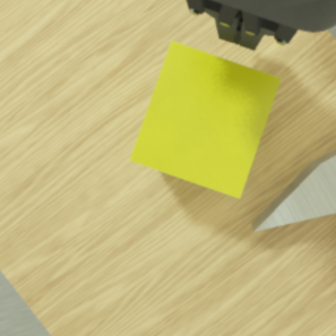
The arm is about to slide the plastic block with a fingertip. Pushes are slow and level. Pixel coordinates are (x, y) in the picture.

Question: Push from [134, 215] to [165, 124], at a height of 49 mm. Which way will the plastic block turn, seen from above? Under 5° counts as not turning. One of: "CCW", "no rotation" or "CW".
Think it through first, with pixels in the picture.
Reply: In the picture, it goes mostly up.
The center of mass is at [207, 122].
The push's line passes left of the center of mass.
Pushing up, left of the center of mass, turns it clockwise.
Answer: CW
